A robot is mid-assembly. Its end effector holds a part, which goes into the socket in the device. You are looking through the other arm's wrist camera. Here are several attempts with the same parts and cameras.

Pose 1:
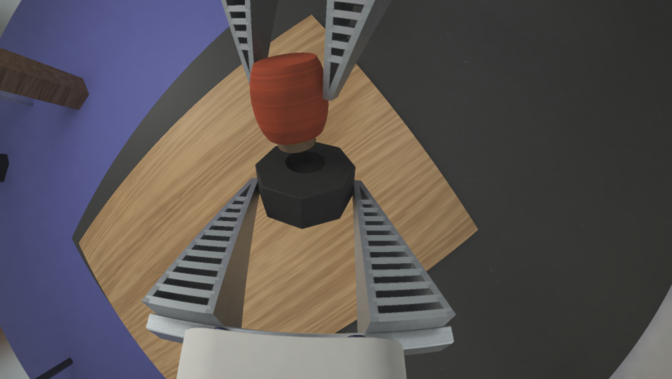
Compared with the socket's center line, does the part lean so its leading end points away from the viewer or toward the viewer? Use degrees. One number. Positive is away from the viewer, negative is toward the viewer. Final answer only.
-1
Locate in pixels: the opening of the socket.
(305, 161)

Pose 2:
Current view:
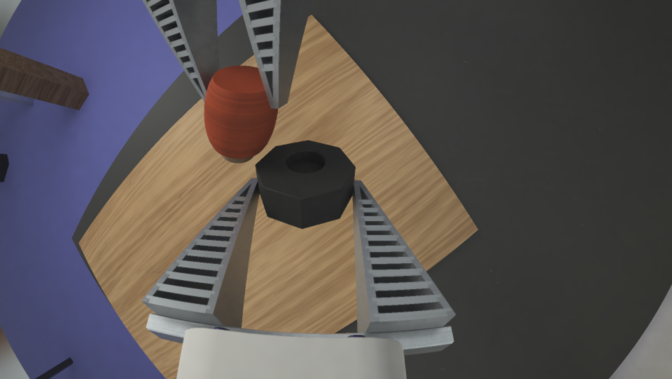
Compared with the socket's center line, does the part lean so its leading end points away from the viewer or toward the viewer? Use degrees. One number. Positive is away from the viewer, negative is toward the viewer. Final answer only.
10
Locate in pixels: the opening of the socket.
(305, 161)

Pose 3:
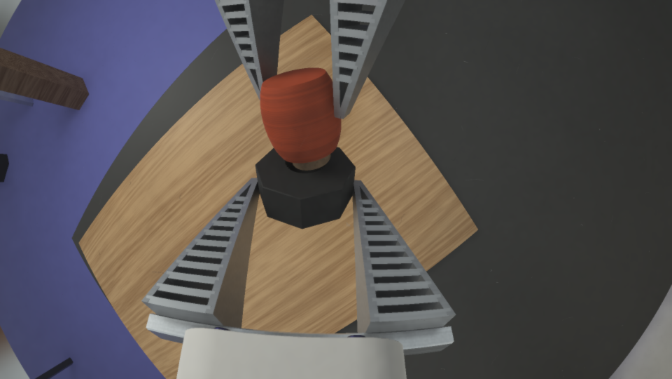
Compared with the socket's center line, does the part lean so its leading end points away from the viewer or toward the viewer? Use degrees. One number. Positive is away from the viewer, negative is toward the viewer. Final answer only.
-2
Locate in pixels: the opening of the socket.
(305, 161)

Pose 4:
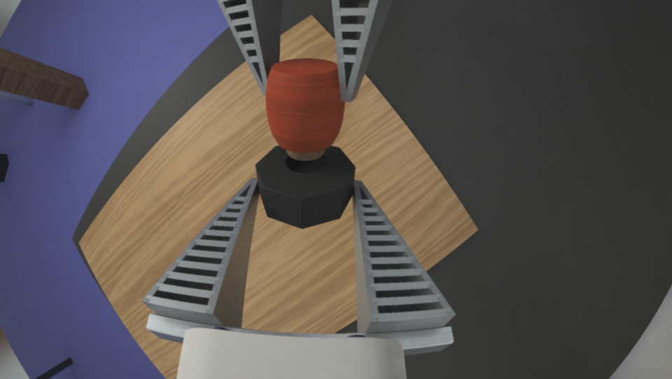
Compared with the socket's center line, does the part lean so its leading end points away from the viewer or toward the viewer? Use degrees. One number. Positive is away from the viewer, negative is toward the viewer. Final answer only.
0
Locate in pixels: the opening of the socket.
(305, 161)

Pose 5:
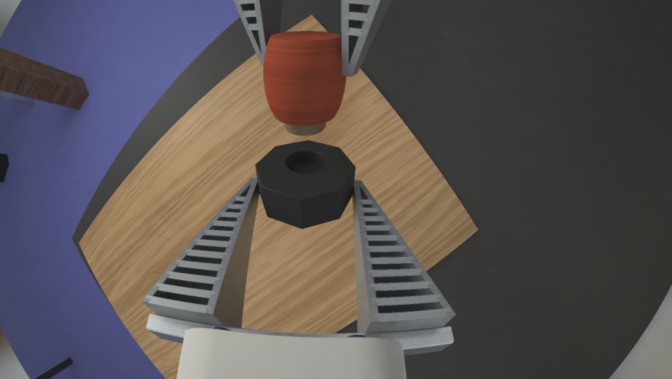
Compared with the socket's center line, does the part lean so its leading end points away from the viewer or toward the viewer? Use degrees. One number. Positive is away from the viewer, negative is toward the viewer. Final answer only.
0
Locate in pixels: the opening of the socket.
(305, 161)

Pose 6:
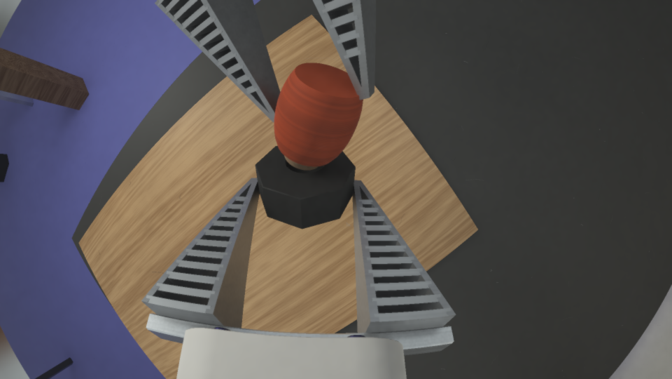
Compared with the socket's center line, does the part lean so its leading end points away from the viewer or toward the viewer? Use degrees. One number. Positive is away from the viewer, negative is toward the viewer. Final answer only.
9
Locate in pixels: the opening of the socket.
(305, 161)

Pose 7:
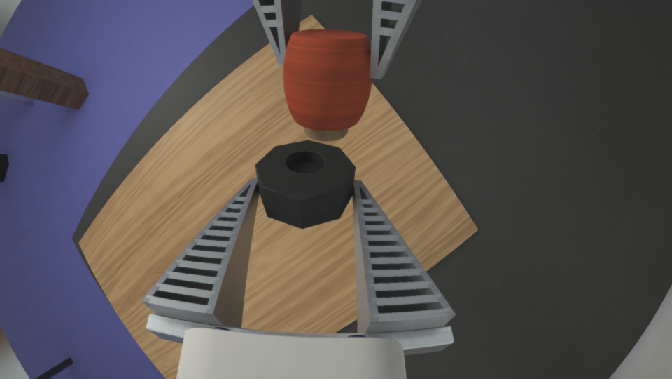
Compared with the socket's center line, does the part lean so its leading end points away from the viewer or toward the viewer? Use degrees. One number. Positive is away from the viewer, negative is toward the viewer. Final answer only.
0
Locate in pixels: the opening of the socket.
(305, 161)

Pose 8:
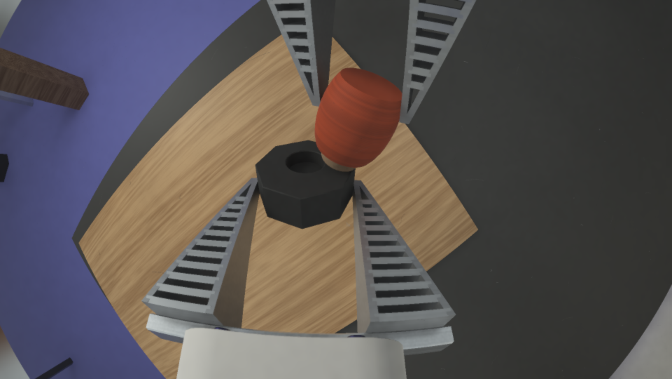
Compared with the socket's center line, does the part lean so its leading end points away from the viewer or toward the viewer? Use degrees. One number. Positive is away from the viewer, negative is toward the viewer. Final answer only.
6
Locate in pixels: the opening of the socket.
(305, 161)
